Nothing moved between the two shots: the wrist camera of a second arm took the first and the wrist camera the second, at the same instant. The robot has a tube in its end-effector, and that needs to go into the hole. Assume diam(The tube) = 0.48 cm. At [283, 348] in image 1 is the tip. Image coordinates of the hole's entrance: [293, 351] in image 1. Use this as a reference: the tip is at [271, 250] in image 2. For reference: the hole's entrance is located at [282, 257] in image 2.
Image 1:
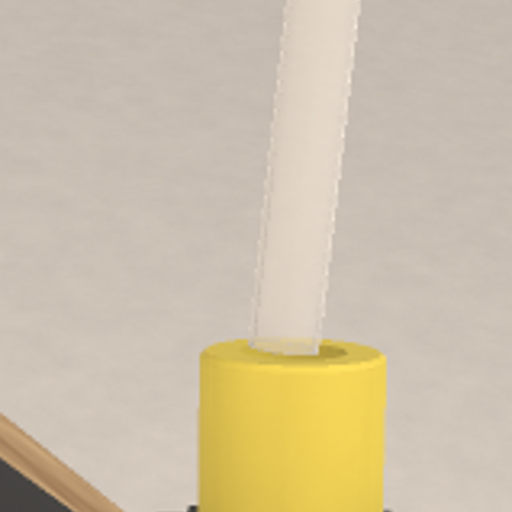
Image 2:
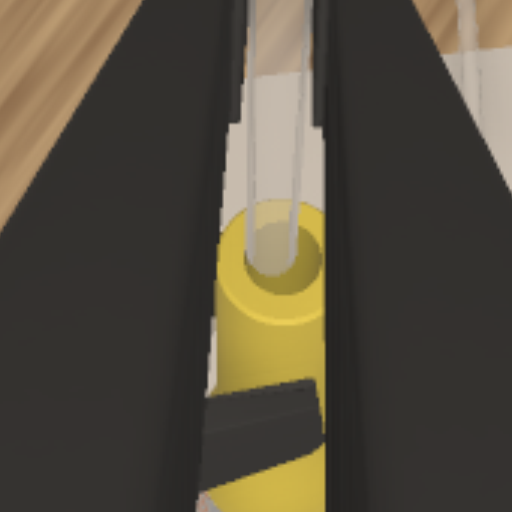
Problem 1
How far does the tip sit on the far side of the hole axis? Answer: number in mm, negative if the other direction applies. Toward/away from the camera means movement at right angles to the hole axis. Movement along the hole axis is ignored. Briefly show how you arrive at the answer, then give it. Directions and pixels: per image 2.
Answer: Image 2: tip at [271, 250], hole at [282, 257]
Image 1: tip at [283, 348], hole at [293, 351]
Let g be the gap along the axis, d the offset away from image 2's camera, and s the offset to the right in image 2
s ≈ -1.2 mm
In image 2 it looks 0.6 mm out along the axis: 0.47 g + 0.88 d + 0.01 s = 0.6
In image 1 it looks 0.2 mm out along the axis: 0.99 g + 0.03 d + 0.16 s = 0.2
Solving: g = 0.4 mm, d = 0.5 mm
Final answer: 0.5
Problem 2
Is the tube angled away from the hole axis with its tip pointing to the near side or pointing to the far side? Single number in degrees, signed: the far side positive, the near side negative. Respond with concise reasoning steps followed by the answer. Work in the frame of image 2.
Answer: If it were straight, the tube would be seen about 28° from end-on
It's seen about 23° from end-on
Its tail end leans 28 - 23 = 5° to the near side, so its tip points to the far side
Final answer: 5
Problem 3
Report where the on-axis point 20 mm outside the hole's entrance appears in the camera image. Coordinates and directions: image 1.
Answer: [299, 61]
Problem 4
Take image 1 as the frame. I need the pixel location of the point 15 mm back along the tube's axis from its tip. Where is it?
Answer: [308, 131]
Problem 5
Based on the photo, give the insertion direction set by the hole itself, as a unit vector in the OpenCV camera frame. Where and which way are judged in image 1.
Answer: [-0.02, 0.99, 0.11]
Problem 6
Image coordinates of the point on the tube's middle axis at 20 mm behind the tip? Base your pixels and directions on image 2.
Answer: [274, 154]
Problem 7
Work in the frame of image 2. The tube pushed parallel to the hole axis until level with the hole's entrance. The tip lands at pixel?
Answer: [271, 252]
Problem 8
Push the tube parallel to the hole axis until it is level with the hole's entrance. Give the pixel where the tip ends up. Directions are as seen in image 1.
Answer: [283, 353]
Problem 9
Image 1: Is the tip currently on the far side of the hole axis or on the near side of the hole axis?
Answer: near side
